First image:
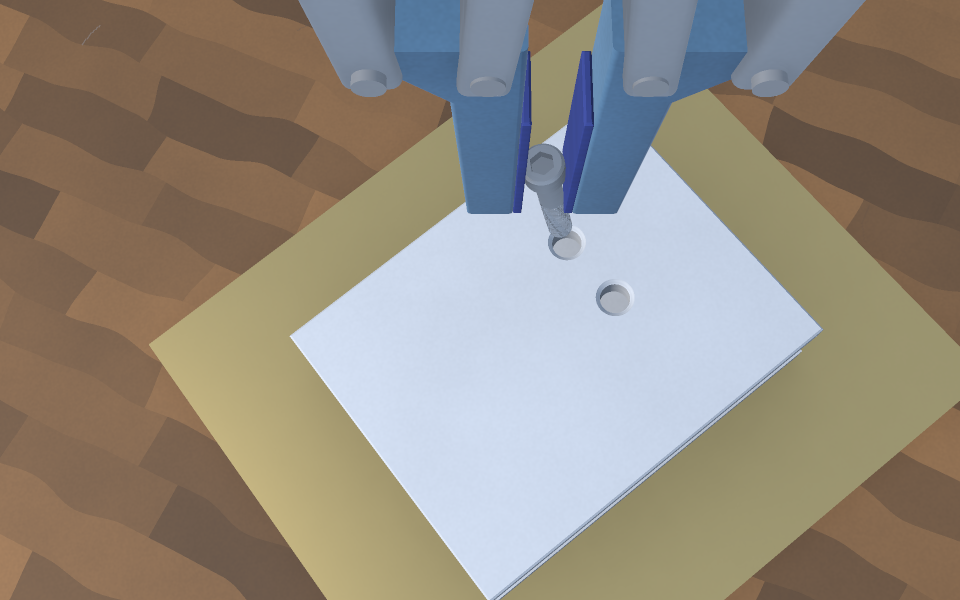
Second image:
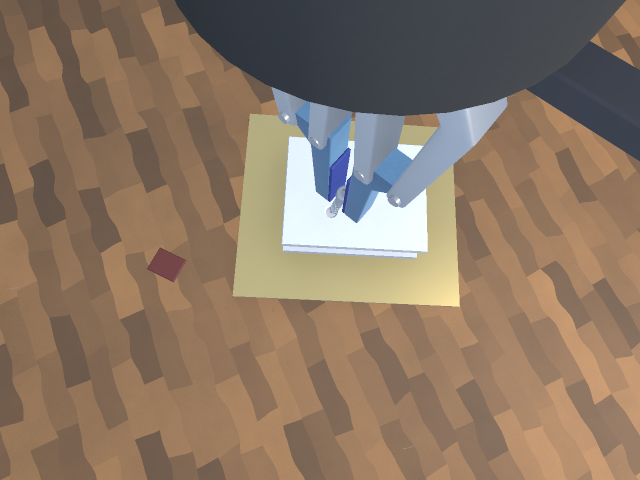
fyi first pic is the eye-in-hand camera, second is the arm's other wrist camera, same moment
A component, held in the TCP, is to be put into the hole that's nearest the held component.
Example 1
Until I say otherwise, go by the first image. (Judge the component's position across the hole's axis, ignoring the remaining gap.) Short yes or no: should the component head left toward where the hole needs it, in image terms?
No
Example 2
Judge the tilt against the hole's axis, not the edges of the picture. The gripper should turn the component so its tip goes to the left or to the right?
So the tip goes to the left.
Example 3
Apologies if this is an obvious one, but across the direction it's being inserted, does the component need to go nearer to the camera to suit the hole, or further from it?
nearer
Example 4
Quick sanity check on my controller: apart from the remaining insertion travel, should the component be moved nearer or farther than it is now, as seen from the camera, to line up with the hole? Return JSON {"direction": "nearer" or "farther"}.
{"direction": "nearer"}
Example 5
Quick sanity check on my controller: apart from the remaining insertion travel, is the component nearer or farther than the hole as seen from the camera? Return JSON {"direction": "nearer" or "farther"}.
{"direction": "farther"}
